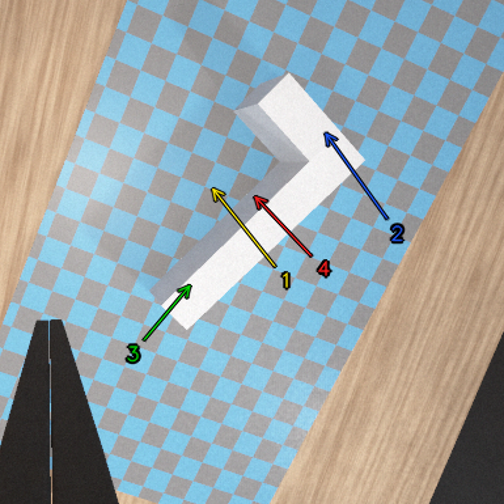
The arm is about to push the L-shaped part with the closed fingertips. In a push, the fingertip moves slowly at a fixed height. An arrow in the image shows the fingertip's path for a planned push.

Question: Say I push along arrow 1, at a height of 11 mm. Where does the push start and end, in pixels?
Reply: From (274, 266) to (213, 189)

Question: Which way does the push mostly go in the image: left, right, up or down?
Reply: up

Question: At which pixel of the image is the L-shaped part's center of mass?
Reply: (256, 204)

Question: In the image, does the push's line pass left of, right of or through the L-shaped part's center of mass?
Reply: Left of it

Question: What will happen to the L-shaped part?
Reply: It slides, and turns clockwise by about 35° (seen from above).
